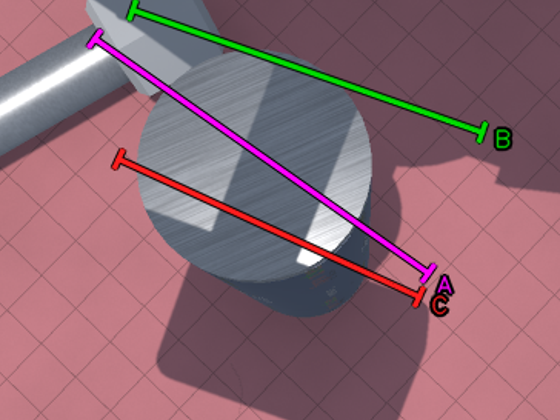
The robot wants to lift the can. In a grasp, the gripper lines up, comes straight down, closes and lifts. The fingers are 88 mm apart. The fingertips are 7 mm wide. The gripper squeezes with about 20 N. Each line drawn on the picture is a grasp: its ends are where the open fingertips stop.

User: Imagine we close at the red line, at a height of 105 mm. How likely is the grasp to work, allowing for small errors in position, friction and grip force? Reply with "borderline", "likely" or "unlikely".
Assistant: likely
